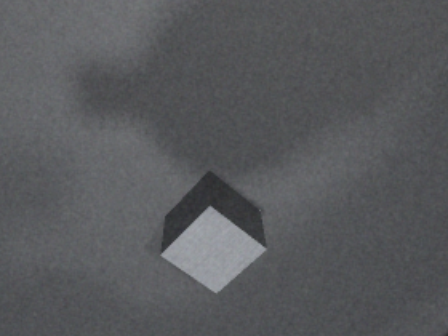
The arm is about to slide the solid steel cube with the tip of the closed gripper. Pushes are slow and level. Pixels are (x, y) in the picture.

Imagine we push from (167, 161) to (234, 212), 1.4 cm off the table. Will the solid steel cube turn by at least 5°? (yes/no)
yes
